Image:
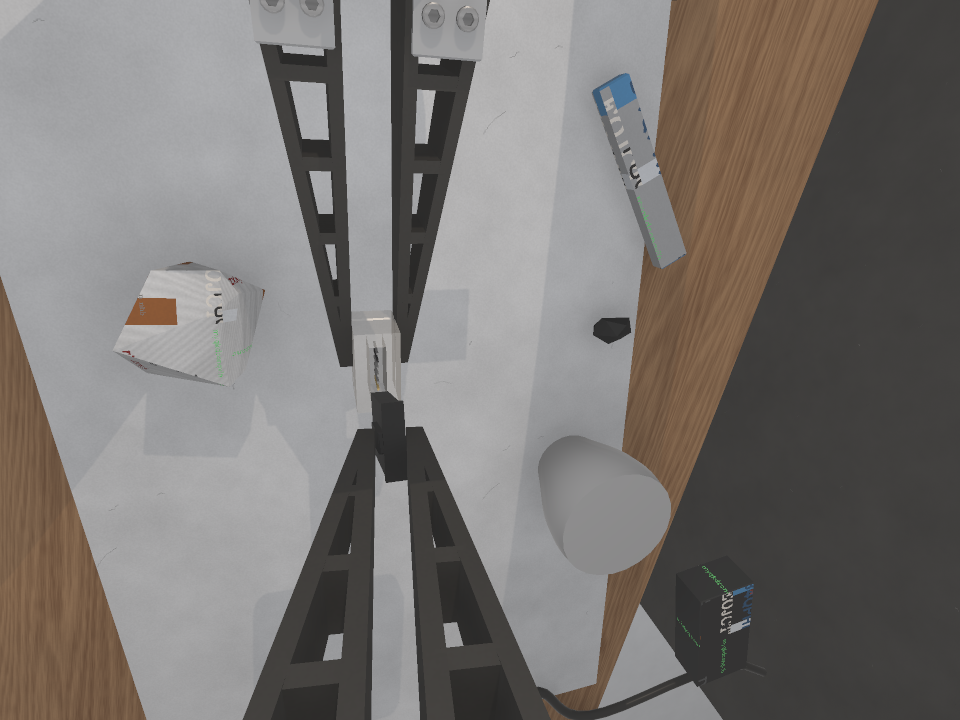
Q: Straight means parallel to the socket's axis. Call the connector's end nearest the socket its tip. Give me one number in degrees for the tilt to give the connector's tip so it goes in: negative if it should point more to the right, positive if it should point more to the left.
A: -4.4°
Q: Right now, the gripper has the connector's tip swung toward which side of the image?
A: Left
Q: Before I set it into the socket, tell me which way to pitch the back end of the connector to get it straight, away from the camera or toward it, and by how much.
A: Away from the camera by 20.1°
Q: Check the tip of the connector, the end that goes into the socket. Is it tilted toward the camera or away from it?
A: Away from it
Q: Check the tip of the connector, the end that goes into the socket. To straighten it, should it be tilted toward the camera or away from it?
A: Toward the camera
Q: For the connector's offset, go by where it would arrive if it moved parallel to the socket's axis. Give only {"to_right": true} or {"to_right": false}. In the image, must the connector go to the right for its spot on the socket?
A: {"to_right": true}
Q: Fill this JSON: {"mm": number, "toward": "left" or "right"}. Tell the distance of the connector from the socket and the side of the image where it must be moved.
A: {"mm": 2.5, "toward": "right"}
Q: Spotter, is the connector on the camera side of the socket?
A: No
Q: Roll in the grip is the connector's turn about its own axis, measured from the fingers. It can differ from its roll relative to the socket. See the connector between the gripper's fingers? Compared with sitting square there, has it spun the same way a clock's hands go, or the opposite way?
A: It has spun the opposite way to a clock's hands, by 2.7°.
